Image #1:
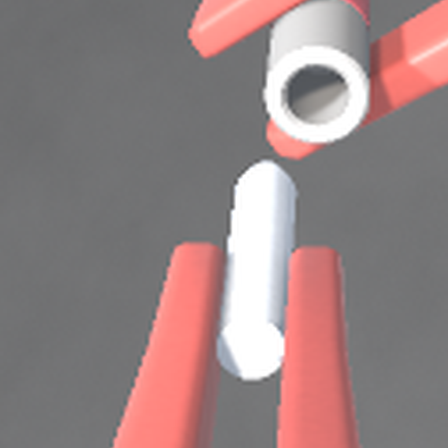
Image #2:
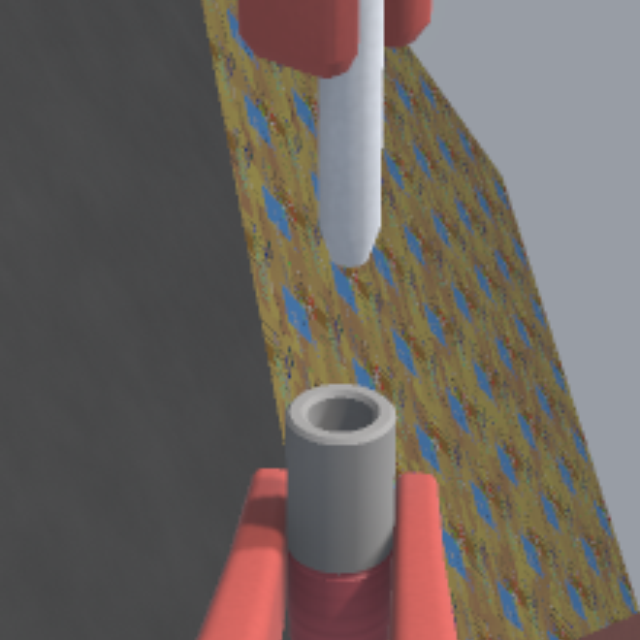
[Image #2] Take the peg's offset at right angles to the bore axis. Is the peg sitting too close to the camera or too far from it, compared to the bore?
Too far

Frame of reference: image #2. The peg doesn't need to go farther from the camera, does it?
No, it doesn't.

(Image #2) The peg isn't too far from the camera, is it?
Yes, it is.

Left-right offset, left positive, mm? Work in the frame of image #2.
-0.6 mm

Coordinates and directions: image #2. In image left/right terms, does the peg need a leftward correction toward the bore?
Yes
